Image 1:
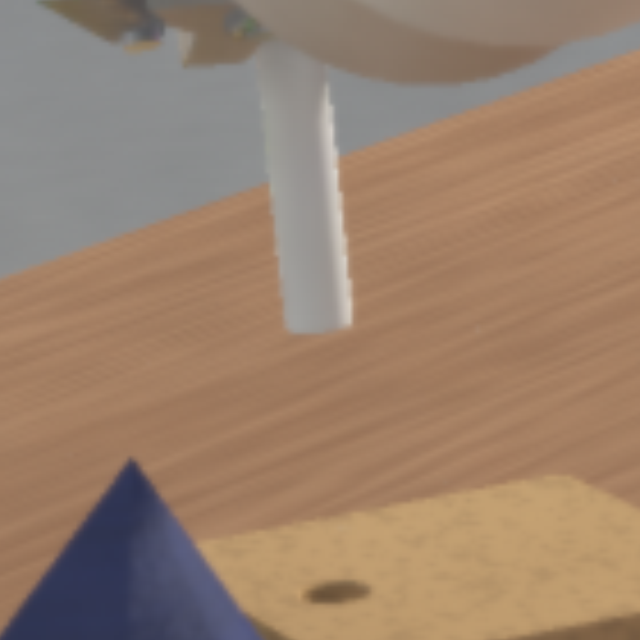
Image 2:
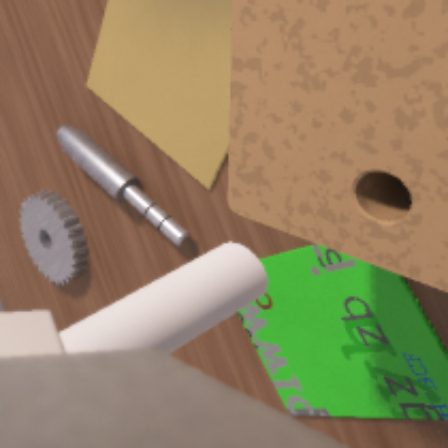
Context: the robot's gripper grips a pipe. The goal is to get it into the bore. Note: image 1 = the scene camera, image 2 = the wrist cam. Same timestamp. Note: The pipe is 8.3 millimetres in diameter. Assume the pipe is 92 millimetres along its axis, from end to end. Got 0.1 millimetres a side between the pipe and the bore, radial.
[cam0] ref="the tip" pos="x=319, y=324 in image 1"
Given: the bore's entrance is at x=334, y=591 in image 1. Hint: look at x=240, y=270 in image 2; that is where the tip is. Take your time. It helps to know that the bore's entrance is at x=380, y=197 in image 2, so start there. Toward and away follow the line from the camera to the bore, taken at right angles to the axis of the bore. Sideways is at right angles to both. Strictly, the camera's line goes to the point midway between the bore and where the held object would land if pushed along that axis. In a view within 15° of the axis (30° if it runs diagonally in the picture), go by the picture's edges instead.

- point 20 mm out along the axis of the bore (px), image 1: x=325, y=438
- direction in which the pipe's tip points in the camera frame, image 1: [0.15, 0.94, 0.30]
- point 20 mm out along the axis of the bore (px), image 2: x=305, y=236
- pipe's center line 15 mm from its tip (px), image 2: x=161, y=316
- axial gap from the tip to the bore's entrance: 34.8 mm
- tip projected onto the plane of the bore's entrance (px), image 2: x=381, y=197
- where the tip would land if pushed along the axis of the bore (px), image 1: x=334, y=592
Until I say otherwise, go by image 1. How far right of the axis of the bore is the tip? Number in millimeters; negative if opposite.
0.0
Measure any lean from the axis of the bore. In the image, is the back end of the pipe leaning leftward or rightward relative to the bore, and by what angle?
Leftward, 3°
